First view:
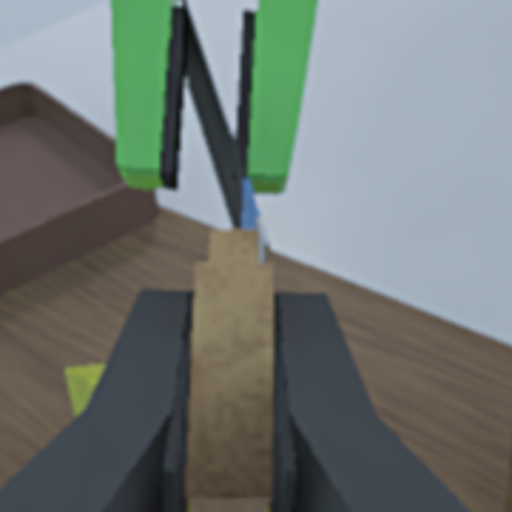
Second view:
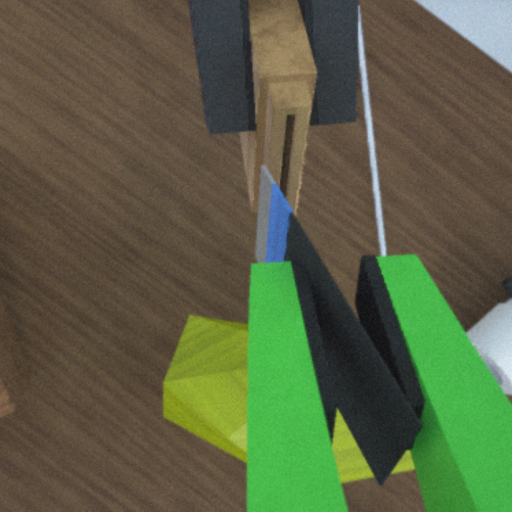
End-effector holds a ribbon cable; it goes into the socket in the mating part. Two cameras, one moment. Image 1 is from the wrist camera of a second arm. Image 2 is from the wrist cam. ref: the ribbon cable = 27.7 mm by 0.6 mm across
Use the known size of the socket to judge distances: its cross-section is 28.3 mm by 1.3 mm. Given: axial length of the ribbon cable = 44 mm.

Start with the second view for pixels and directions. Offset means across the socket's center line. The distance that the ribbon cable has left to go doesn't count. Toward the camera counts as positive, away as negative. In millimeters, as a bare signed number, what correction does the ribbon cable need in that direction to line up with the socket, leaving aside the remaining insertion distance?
7.0
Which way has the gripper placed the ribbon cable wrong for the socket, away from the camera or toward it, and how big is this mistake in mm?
Away from the camera, 7.0 mm.
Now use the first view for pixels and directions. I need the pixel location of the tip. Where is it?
(263, 280)
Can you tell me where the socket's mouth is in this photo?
(233, 278)
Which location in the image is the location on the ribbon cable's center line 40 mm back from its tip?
(192, 63)
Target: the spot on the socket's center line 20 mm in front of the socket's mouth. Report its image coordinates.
(236, 151)
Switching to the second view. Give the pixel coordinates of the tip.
(259, 215)
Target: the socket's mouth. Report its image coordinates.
(285, 173)
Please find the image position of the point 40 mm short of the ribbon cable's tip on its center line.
(382, 429)
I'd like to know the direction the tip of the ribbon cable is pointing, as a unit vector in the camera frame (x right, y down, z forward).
[-0.35, -0.73, 0.59]
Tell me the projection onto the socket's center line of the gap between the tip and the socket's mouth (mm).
2.7 mm
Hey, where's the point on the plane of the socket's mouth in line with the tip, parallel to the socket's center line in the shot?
(257, 202)
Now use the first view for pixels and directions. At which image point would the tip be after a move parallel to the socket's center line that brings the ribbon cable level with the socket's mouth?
(263, 298)
